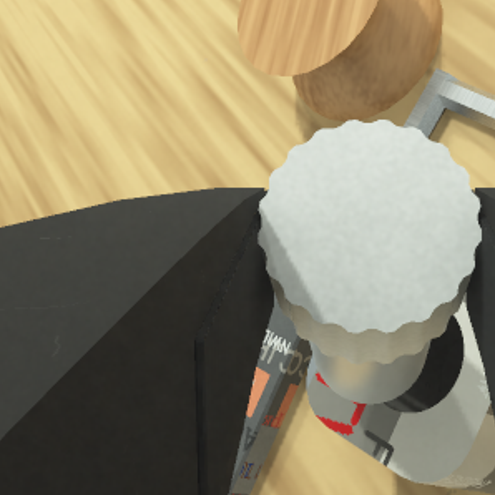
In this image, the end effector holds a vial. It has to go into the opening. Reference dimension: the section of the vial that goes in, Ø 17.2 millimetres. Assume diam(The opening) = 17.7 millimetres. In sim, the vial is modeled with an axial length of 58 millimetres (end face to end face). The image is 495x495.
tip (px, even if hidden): x=369, y=346
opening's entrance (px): x=412, y=352
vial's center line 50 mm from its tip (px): x=369, y=244
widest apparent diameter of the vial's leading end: 103 px
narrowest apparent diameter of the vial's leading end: 101 px
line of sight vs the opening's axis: 32 deg
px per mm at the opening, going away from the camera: 5.6
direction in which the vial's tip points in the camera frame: [0.00, 0.44, 0.90]
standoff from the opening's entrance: 6.3 mm
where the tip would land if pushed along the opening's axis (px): x=391, y=353
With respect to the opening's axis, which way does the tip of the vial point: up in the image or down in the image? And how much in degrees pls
down, 11 deg
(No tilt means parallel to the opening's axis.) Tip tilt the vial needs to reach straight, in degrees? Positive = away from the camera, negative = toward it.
-31°
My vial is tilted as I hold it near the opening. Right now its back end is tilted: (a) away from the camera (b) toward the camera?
b
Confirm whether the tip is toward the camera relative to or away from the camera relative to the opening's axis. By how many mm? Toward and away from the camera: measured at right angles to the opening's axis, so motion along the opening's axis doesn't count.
away, 3.6 mm
